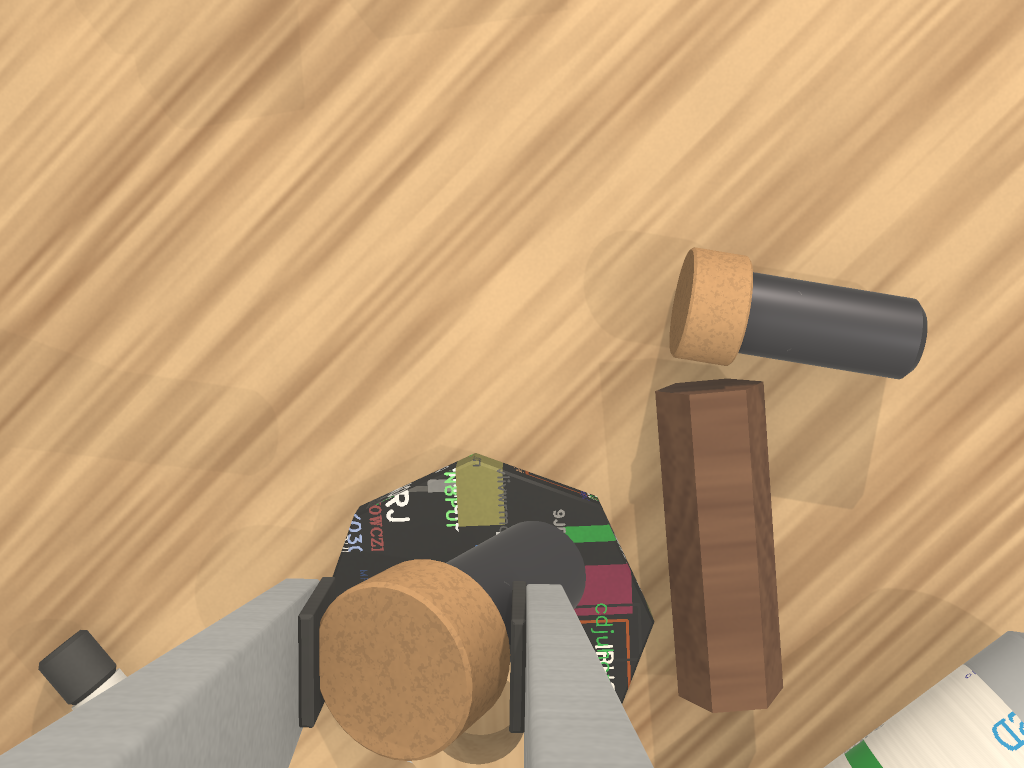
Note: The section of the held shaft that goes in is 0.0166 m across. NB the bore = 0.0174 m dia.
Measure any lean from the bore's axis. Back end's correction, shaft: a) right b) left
a
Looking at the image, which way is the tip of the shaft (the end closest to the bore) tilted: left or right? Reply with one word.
right
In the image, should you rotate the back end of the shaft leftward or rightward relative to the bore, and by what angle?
Rightward, 24°
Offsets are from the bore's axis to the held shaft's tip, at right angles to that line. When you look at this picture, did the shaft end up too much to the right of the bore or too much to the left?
right
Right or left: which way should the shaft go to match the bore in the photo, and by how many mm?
Left, 9.9 mm
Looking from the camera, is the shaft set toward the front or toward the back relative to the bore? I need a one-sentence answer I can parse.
It is set toward the front.
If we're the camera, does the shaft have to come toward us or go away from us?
away from us
